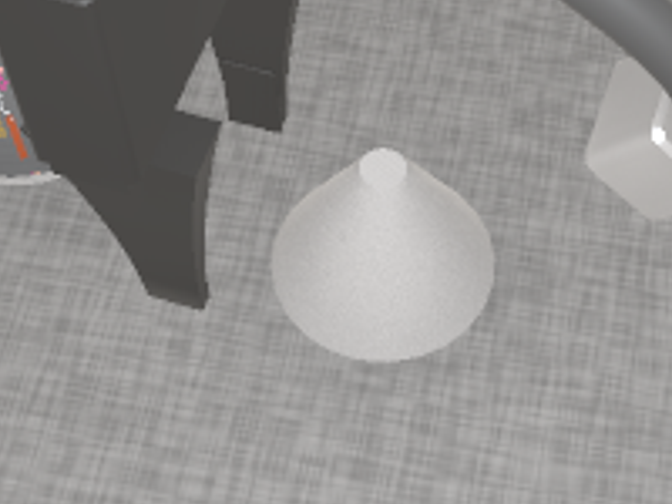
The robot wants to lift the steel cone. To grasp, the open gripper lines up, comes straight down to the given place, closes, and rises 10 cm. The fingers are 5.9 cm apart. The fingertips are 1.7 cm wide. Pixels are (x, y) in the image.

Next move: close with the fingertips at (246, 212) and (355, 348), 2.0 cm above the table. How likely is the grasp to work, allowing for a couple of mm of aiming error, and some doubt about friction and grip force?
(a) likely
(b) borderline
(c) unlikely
c
